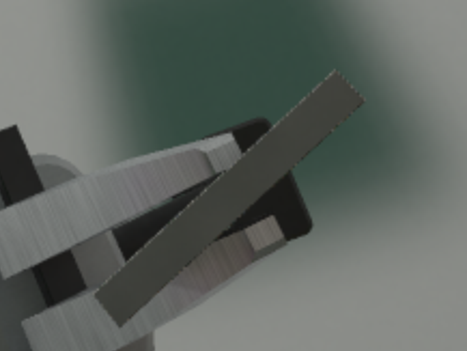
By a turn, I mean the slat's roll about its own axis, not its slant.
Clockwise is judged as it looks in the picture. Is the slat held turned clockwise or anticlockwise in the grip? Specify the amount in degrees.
Anticlockwise, 16°
